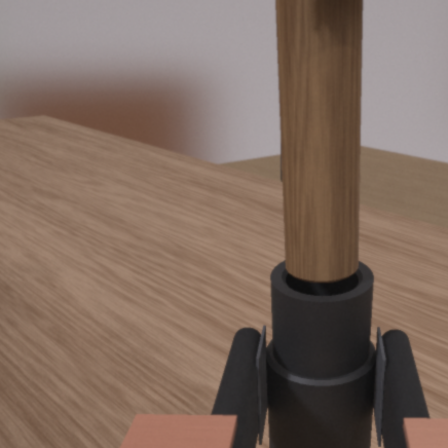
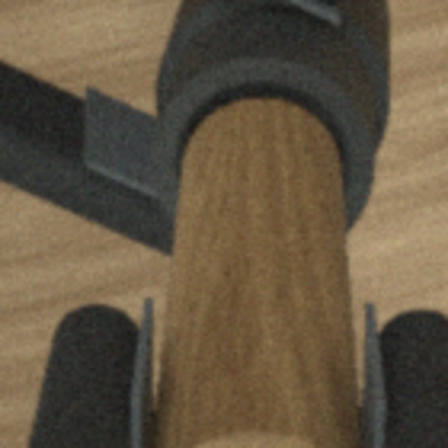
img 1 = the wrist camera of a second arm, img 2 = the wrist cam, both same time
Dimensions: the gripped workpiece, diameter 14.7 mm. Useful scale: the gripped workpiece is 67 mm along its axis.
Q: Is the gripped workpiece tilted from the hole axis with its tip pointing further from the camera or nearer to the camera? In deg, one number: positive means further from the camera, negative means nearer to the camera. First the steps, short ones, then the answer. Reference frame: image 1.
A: Tip at (321, 268)
30 mm back along its center line: (320, 117)
If it were straight, that would be at (323, 119)
The difference has a component of 1.9 px further from the camera
At about 1.51 px/mm, that's 1.9 / 1.51 = 1.3 mm
Its tail end leans asin(1.3 / 30) = 2° that way, so its tip points nearer to the camera
Answer: -2

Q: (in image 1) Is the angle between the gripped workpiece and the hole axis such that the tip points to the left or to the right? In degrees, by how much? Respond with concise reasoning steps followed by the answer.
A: Tip at (321, 268)
30 mm back along its center line: (320, 117)
If it were straight, that would be at (323, 119)
The difference has a component of 3.6 px to the left
At about 5.57 px/mm, that's 3.6 / 5.57 = 0.6 mm
Its tail end leans asin(0.6 / 30) = 1° that way, so its tip points to the right
Answer: 1° right
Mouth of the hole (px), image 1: (322, 275)
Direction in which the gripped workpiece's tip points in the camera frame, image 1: [0.01, 0.88, 0.48]
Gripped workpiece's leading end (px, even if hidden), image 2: (261, 170)
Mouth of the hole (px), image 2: (262, 165)
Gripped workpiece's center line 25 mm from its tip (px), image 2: (260, 278)
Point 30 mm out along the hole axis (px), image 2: (243, 294)
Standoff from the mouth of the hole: 1.8 mm
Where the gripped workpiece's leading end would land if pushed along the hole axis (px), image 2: (262, 164)
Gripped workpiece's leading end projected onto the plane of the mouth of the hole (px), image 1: (321, 276)
